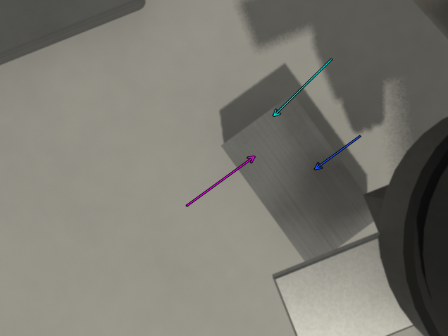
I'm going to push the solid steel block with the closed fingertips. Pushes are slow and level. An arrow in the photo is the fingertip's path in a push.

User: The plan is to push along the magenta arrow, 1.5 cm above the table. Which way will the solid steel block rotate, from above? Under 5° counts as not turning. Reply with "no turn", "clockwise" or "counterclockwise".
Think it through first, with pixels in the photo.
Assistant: The push goes from (186, 205) to (254, 156).
In the photo, it goes mostly right.
The center of mass is at (298, 179).
The push's line passes above the center of mass.
Pushing right, above the center of mass, turns it clockwise.
Answer: clockwise
